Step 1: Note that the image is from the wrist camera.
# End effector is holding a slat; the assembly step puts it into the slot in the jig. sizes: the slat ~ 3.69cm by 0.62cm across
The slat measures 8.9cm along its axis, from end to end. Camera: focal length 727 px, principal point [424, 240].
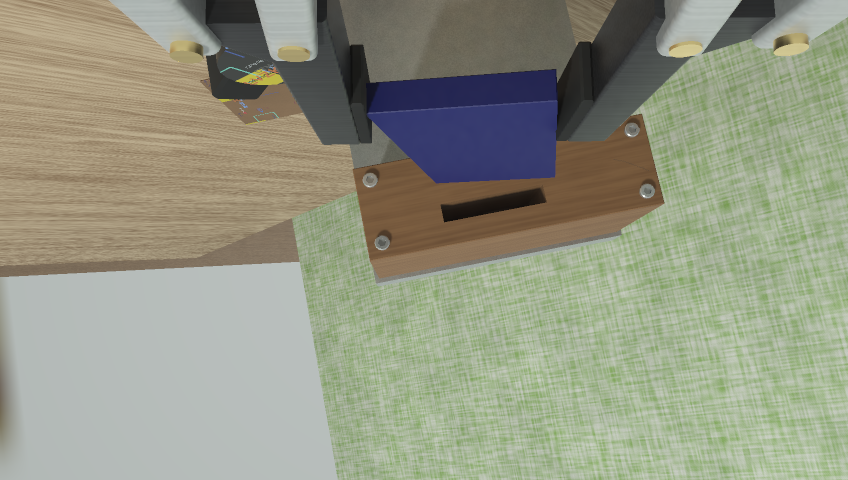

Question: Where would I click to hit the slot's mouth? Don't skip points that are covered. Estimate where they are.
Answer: [493, 203]
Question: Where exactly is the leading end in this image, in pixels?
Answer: [494, 170]
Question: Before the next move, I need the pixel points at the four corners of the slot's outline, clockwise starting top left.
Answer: [440, 204], [542, 184], [546, 202], [444, 222]
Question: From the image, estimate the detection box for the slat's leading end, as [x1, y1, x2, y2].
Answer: [435, 157, 555, 183]
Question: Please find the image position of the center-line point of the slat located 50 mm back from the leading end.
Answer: [478, 135]
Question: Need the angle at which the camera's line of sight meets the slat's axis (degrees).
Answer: 11°
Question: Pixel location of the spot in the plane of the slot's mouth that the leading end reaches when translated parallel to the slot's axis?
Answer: [484, 193]
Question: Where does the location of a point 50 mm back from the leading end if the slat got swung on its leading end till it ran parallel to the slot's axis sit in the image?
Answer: [516, 120]
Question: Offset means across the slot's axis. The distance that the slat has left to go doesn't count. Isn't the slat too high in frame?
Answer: Yes
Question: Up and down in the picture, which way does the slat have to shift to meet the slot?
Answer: Down
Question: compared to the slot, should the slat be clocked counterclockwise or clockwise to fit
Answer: counterclockwise
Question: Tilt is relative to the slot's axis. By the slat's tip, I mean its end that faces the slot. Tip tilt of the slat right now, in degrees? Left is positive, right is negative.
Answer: -10°
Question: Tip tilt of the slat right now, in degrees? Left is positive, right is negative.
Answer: -10°
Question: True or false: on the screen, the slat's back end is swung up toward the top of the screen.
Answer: False
